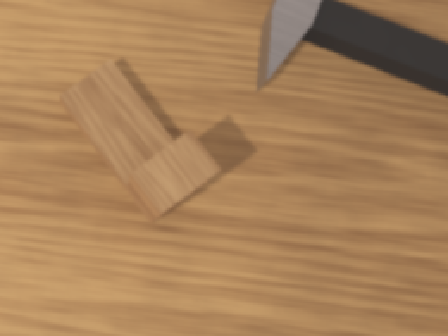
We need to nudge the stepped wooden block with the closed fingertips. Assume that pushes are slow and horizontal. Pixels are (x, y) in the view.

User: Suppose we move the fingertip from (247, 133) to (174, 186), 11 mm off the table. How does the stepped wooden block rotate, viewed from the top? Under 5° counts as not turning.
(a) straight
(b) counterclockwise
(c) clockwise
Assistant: c
